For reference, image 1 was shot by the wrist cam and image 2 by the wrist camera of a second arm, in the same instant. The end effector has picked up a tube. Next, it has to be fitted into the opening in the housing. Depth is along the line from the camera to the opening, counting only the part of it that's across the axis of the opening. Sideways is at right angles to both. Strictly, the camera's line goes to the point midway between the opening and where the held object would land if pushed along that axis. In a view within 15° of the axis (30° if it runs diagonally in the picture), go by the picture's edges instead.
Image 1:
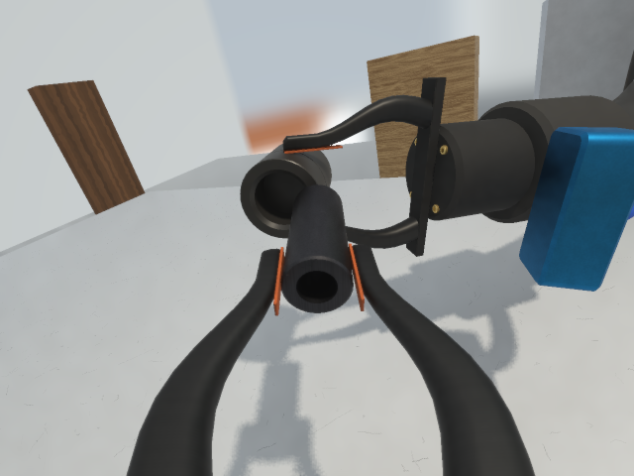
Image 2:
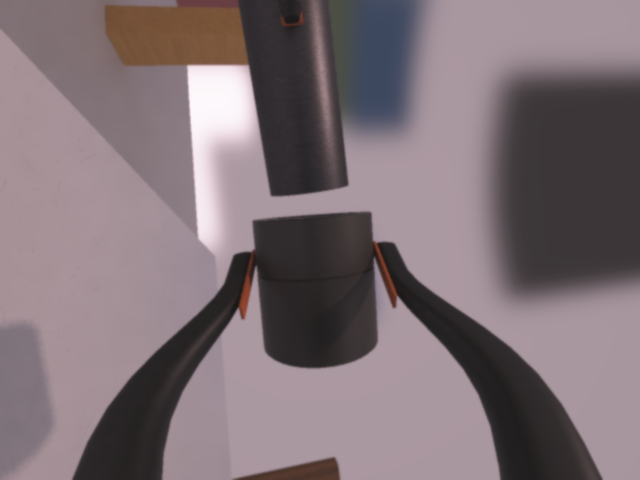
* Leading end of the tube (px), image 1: [317, 207]
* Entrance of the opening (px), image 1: [280, 201]
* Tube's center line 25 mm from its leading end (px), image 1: [317, 234]
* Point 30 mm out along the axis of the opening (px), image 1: [263, 225]
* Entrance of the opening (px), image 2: [311, 215]
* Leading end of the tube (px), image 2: [309, 189]
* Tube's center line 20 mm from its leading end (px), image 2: [299, 118]
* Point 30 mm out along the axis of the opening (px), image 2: [305, 130]
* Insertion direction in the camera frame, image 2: [0.07, 0.99, 0.11]
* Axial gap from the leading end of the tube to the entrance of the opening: 8.2 mm
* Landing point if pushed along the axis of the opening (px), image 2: [311, 217]
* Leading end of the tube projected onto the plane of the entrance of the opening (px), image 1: [320, 201]
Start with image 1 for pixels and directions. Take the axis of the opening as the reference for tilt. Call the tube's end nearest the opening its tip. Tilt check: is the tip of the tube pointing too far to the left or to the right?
left
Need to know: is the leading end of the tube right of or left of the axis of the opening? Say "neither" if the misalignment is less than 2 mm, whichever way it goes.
Right
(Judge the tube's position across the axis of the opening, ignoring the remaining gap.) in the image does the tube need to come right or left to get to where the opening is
left
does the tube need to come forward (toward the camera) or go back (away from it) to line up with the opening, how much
back, 10.0 mm
